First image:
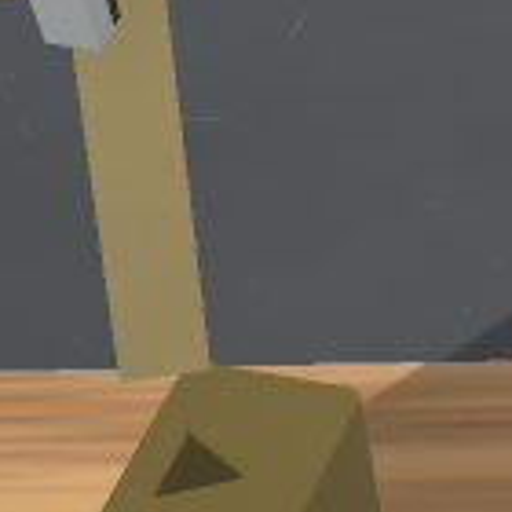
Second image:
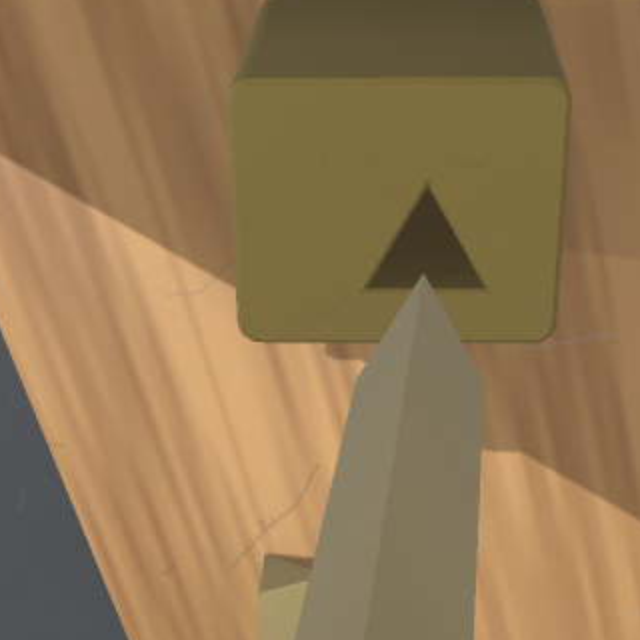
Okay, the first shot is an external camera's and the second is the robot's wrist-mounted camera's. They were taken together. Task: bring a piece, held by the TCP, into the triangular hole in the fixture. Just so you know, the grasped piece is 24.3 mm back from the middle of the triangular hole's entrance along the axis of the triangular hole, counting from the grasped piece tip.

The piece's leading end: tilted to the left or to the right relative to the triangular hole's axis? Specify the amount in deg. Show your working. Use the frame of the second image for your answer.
Leading end at [421, 344]
50 mm back along its center line: [391, 549]
If it were straight, that would be at [425, 573]
The difference has a component of 32.9 px to the left
At about 11.76 px/mm, that's 32.9 / 11.76 = 2.8 mm
Its tail end leans asin(2.8 / 50) = 3° that way, so its leading end points to the right
Final answer: Right, 3°
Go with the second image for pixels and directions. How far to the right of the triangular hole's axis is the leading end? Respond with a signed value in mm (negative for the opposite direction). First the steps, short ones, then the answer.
Leading end at [421, 344], triangular hole at [426, 256]
Gap along the axis ≈ 24.3 mm
Pushed straight in, it lands at [420, 269]
Its miss has a component of 6.9 px to the left
Scale that way ≈ 7.98 px/mm
Offset = 6.9 / 7.98 = 0.9 mm
Final answer: -0.9
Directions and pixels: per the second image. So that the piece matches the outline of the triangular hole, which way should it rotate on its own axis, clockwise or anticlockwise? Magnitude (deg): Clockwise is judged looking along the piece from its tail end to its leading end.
Anticlockwise, 1°
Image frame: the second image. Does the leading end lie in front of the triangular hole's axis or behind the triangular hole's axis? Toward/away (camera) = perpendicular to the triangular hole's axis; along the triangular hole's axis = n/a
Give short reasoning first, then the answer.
The second image: leading end at [421, 344], triangular hole at [426, 256]
The first image: leading end at [163, 361], triangular hole at [194, 467]
Let g be the gap along the axis, d the offset away from the second image's camera, and s the offset to the right in the second image
s ≈ -0.9 mm
In the second image it looks 9.6 mm out along the axis: 0.33 g + 0.94 d + 0.01 s = 9.6
In the first image it looks 18.1 mm out along the axis: 0.7 g + 0.36 d - 0.62 s = 18.1
Solving: g = 24.2 mm, d = 1.7 mm
Final answer: Behind
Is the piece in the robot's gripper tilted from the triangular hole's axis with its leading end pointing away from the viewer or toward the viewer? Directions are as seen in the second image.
Away
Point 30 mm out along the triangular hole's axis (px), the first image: [165, 341]
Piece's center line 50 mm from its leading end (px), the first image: [132, 123]
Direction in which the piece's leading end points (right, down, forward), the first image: [-0.02, 0.80, 0.60]
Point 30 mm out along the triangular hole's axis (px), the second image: [429, 351]
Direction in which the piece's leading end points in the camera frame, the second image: [0.09, -0.51, 0.85]
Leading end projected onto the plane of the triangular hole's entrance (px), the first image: [187, 462]
